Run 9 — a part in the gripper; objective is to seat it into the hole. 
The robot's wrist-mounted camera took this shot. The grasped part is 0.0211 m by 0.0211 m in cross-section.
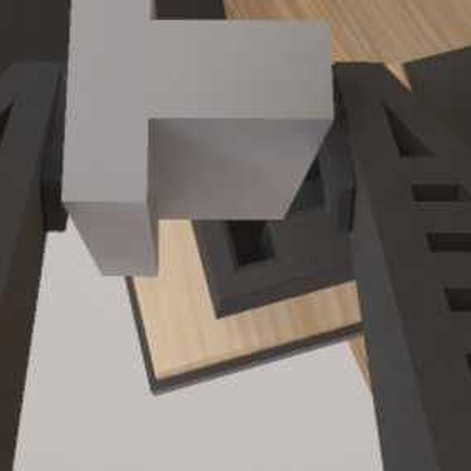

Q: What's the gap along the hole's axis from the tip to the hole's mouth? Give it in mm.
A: Unclear from nearly end-on: about 55 to 76 mm. A look from the side would settle it.
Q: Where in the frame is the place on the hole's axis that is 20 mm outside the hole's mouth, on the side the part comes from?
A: (290, 165)
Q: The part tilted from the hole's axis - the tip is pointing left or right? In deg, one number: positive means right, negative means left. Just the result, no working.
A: 0
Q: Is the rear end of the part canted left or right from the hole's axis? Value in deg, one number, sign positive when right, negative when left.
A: 0
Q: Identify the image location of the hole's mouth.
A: (280, 190)
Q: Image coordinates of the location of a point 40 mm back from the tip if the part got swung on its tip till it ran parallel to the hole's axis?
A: (195, 90)
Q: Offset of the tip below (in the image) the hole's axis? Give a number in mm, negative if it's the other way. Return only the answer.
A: +12.6
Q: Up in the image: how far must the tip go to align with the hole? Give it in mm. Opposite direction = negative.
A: +12.6
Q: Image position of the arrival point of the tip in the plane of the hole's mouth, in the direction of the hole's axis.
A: (192, 262)
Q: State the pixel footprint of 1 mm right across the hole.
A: 5.6
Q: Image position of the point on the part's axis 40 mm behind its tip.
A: (198, 95)
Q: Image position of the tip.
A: (193, 184)
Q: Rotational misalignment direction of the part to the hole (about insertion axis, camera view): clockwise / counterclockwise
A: clockwise
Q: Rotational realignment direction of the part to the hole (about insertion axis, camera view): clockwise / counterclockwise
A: counterclockwise
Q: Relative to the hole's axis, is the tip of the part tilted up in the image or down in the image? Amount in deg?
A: up, 1 degree
